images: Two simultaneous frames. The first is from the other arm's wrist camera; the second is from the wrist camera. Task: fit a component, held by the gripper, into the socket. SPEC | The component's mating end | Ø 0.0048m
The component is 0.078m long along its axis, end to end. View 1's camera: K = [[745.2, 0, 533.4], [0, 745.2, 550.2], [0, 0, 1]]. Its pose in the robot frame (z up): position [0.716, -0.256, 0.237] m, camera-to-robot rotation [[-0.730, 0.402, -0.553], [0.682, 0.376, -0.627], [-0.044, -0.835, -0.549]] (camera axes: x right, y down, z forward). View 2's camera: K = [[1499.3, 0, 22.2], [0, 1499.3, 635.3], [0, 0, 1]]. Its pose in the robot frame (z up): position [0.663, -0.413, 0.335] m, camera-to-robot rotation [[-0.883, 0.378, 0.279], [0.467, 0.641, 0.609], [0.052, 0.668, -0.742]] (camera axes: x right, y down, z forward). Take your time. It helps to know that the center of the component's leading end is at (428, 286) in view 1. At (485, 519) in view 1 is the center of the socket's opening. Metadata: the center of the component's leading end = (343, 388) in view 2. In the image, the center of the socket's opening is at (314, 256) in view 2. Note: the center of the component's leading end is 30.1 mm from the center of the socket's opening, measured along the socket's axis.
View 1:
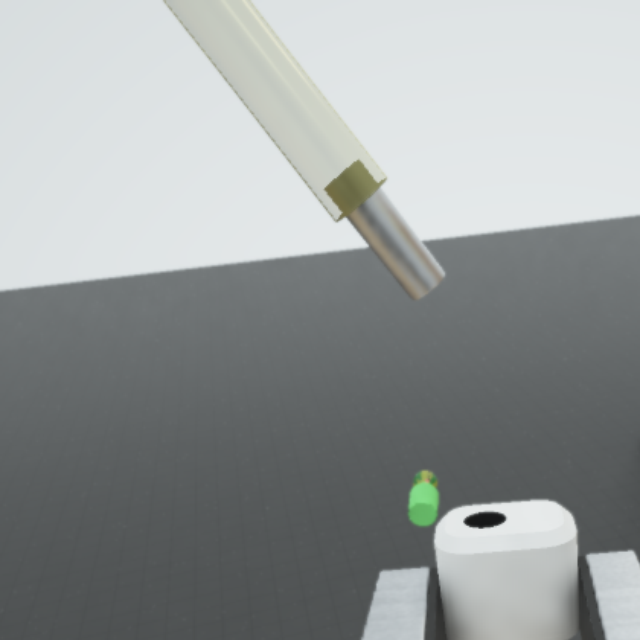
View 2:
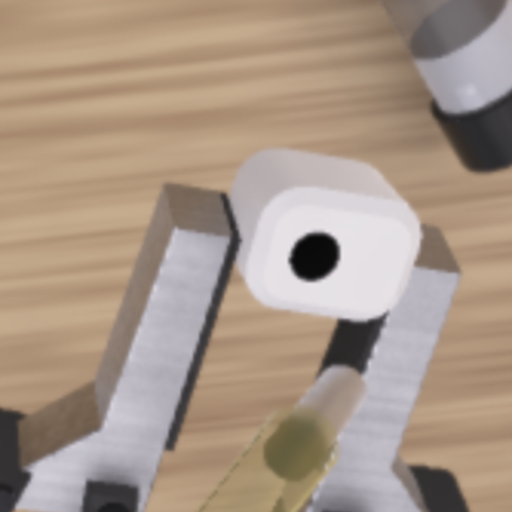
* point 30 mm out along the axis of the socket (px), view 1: (463, 283)
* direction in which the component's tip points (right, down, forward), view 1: [0.56, 0.64, 0.53]
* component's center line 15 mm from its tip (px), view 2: (285, 461)
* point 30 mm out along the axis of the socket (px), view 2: (389, 368)
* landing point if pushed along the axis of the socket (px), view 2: (275, 273)
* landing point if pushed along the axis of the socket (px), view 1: (455, 529)
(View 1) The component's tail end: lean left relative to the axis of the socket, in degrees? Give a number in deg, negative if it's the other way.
32.5
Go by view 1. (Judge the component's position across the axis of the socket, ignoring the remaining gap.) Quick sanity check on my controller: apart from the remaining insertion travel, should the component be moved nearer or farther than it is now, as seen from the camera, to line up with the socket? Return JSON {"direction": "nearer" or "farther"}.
{"direction": "farther"}
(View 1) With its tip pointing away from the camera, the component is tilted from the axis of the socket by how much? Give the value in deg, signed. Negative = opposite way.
9.6
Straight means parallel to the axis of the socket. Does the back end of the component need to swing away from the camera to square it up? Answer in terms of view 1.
Yes
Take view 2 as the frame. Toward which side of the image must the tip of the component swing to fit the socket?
Left
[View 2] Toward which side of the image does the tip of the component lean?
Right
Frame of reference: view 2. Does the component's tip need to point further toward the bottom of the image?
Yes
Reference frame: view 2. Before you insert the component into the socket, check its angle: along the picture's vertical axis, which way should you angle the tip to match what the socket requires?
Down
